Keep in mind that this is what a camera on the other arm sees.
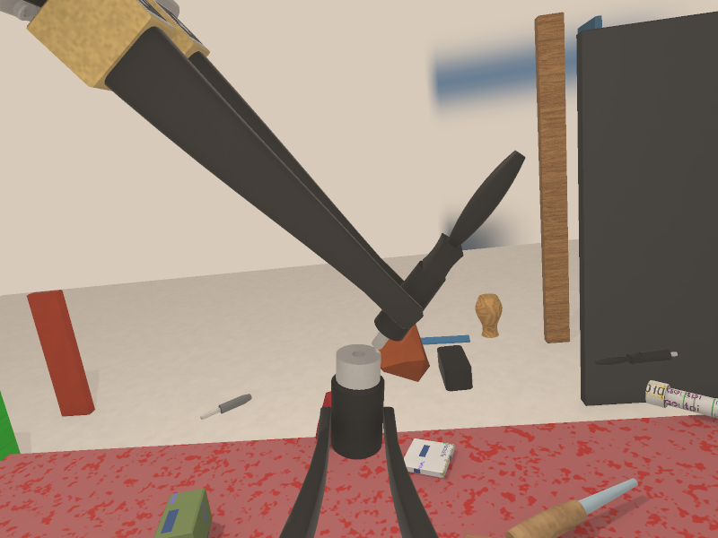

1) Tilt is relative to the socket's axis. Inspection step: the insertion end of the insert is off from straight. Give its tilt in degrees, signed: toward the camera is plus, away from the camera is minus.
-11°
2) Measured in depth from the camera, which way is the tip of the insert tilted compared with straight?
Away from the camera
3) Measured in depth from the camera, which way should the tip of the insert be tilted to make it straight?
Toward the camera
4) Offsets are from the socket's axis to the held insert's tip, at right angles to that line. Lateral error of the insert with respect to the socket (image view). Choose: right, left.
Right
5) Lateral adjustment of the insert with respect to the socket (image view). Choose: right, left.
Left
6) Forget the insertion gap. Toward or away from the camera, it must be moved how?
Toward the camera
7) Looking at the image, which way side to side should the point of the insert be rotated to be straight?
Right
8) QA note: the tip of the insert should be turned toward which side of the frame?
Right
